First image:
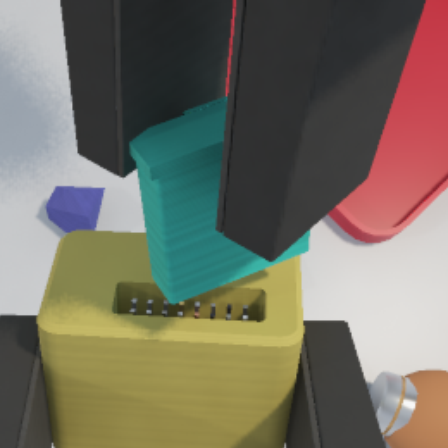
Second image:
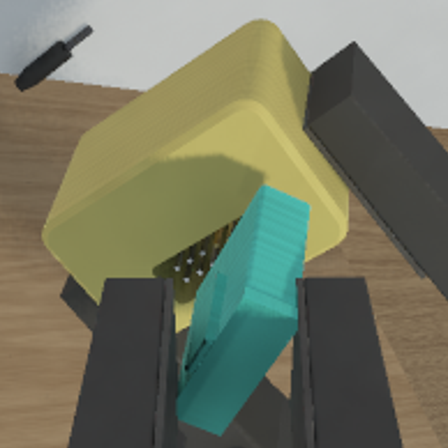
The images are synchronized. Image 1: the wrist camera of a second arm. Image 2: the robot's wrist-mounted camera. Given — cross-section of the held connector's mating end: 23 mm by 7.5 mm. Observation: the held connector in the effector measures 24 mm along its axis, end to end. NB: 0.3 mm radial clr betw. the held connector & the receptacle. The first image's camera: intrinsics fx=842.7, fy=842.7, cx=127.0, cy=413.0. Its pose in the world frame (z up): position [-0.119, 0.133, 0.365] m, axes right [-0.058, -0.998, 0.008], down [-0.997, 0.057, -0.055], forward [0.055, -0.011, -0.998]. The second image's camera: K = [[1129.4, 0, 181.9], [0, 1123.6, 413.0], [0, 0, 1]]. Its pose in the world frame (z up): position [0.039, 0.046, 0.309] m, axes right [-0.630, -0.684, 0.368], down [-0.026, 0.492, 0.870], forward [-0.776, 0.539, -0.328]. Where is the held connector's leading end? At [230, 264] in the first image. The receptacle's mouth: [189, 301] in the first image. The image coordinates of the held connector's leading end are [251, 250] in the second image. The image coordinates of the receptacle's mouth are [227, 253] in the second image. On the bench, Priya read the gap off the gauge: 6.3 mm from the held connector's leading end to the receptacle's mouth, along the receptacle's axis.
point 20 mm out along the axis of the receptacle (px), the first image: [193, 187]
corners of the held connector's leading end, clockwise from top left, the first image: [150, 276], [285, 224], [310, 251], [171, 306]
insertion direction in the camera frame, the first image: [0.02, 0.69, 0.73]
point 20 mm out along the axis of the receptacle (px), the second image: [213, 331]
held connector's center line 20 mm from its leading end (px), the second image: [235, 348]
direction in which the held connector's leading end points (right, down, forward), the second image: [0.14, -0.73, 0.67]
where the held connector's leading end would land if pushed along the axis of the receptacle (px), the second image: [254, 227]
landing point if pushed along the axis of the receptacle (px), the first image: [227, 297]
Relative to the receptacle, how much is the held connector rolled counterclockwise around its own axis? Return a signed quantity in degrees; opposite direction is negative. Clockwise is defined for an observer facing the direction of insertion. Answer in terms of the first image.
29
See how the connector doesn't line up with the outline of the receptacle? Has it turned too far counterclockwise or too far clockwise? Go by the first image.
counterclockwise
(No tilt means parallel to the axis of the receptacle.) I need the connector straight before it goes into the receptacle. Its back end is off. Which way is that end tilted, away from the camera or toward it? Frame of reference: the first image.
Toward the camera.
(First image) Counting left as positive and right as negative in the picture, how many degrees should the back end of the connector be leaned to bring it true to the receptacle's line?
-6°
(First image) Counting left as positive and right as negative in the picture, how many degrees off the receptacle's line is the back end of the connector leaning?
6°
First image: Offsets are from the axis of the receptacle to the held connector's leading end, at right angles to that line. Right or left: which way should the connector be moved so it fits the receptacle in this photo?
left
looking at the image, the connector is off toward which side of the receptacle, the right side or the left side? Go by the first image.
the right side
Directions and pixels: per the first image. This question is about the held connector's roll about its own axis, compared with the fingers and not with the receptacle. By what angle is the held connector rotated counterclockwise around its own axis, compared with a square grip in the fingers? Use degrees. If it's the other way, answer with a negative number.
-25
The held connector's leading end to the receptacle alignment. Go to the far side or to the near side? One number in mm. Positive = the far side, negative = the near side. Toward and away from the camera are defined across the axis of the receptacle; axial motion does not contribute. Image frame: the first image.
-1.3
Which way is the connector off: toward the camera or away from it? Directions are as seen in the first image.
Away from the camera, 1.3 mm.
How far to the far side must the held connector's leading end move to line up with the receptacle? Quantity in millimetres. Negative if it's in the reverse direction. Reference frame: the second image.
5.0
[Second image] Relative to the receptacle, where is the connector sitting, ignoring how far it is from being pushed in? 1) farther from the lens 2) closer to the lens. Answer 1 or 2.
2
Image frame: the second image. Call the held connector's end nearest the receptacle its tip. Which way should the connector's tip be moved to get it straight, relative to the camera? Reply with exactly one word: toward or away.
away
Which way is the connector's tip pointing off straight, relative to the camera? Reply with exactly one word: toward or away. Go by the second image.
toward
